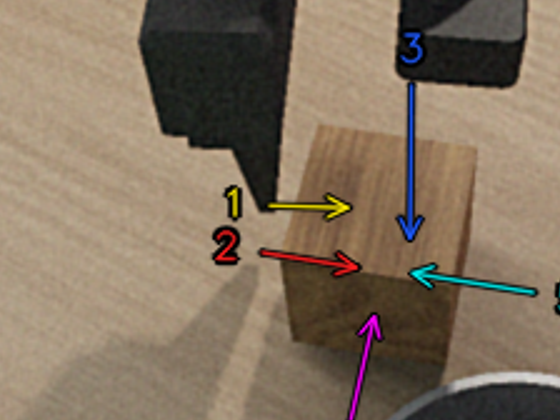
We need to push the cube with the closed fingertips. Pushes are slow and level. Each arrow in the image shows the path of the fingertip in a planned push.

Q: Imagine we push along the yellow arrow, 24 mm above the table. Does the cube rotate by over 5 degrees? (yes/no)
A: yes
